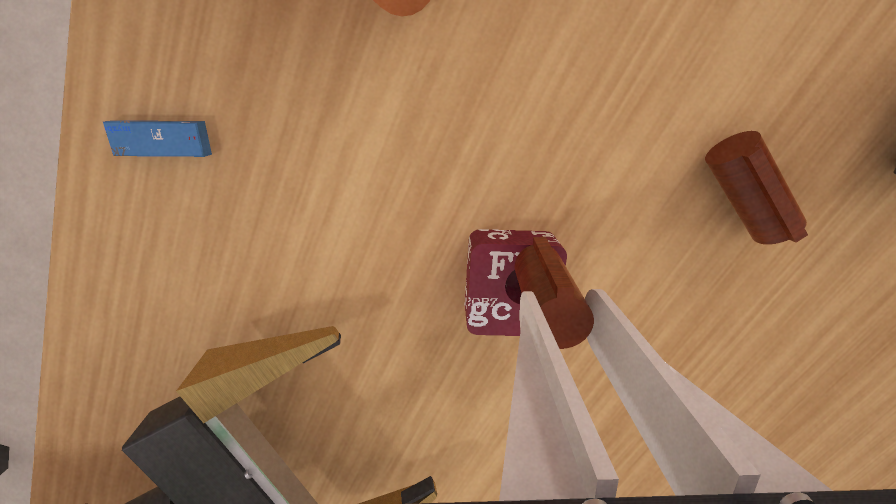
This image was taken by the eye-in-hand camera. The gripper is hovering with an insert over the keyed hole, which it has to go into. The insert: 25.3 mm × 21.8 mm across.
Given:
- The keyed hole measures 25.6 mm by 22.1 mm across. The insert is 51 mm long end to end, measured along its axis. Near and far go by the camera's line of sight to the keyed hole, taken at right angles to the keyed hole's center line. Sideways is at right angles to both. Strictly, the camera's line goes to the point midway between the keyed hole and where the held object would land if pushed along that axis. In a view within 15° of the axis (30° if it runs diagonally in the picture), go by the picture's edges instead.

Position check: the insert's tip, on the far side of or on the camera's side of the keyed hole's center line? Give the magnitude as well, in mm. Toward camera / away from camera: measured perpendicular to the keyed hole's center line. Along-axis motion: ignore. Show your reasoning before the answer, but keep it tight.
Tip at (537, 265), keyed hole at (527, 285)
Gap along the axis ≈ 1.6 mm
Pushed straight in, it lands at (536, 263)
Its miss has a component of 15.9 px towards the camera
Scale that way ≈ 1.83 px/mm
Offset = 15.9 / 1.83 = 8.7 mm
Answer: 8.7 mm to the camera's side
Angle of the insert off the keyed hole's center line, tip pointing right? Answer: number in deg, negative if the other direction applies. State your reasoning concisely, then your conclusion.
Tip at (537, 265)
50 mm back along its center line: (562, 322)
If it were straight, that would be at (568, 322)
The difference has a component of 5.3 px left
At about 2.84 px/mm, that's 5.3 / 2.84 = 1.9 mm
Its tail end leans asin(1.9 / 50) = 2° that way, so its tip points right
Answer: 2
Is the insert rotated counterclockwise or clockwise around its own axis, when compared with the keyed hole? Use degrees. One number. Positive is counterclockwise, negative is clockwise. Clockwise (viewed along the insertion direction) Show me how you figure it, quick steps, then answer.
Across its tip, its midline runs from (514, 265) to (560, 264)
Matched to the keyed hole, that would run from (514, 264) to (560, 266)
So it's rolled about 4° counterclockwise
Answer: 4
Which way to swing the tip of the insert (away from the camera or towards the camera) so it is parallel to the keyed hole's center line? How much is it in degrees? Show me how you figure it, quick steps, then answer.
Tip at (537, 265)
50 mm back along its center line: (562, 322)
If it were straight, that would be at (568, 322)
The difference has a component of 2.7 px towards the camera
At about 2.32 px/mm, that's 2.7 / 2.32 = 1.2 mm
Its tail end leans asin(1.2 / 50) = 1° that way, so its tip points away from the camera
Answer: 1 degree towards
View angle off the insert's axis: 26 degrees
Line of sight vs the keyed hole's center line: 30 degrees
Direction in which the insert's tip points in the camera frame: [0.04, -0.39, 0.92]
